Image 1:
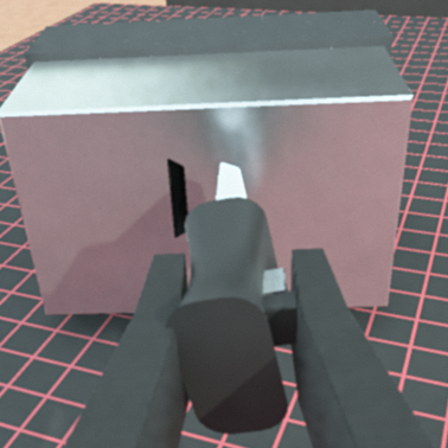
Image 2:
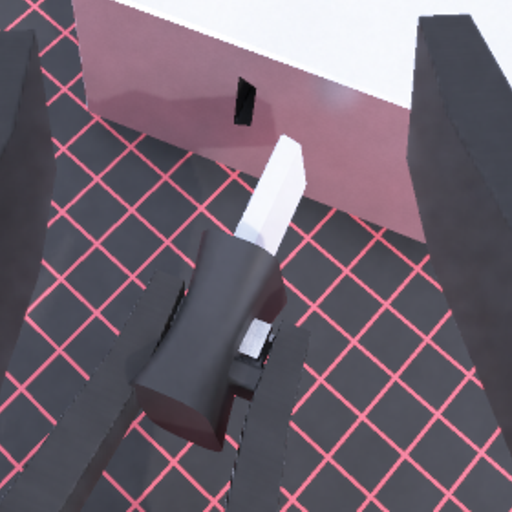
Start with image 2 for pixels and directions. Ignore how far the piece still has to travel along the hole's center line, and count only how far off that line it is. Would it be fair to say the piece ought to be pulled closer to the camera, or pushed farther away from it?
pushed
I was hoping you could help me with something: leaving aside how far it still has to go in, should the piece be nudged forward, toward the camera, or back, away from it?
back
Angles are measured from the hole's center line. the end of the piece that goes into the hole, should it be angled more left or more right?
left
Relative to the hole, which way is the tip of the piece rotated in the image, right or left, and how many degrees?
Right, 2 degrees
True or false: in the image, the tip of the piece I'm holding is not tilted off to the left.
True
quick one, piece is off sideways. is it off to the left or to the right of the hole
to the right
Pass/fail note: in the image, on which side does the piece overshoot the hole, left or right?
Right
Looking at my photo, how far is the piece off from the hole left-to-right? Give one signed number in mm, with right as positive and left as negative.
+15 mm
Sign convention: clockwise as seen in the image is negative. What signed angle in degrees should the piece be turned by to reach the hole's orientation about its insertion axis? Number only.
-11
